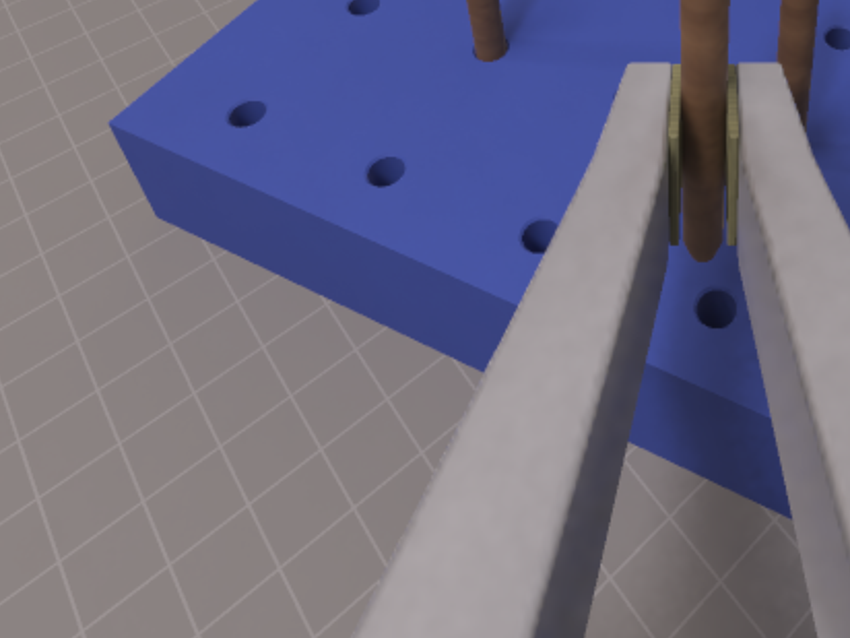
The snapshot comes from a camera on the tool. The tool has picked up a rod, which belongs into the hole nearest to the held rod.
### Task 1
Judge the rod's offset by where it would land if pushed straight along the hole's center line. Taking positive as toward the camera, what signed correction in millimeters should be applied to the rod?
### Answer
+1.9 mm

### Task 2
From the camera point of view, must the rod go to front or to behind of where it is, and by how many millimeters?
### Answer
To front, 1.9 mm

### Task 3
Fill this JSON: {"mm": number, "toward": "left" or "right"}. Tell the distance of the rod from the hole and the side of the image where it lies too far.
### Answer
{"mm": 1.9, "toward": "left"}
